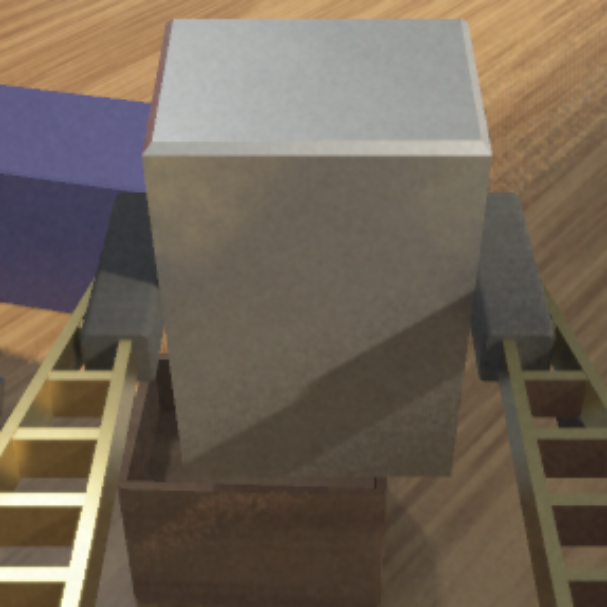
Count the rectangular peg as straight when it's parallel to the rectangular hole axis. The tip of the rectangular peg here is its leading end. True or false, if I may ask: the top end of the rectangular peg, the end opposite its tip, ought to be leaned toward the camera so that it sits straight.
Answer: False
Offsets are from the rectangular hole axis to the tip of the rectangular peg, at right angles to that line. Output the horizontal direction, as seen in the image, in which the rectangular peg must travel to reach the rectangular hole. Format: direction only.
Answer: left
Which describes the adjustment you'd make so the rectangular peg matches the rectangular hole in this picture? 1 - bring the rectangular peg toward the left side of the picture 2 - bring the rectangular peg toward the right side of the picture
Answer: 1
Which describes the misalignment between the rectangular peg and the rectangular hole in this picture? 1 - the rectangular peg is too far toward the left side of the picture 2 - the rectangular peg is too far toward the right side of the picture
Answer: 2
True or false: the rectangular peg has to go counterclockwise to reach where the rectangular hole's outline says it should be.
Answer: False.
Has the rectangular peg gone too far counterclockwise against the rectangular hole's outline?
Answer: Yes
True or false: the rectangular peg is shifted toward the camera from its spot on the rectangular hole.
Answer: True
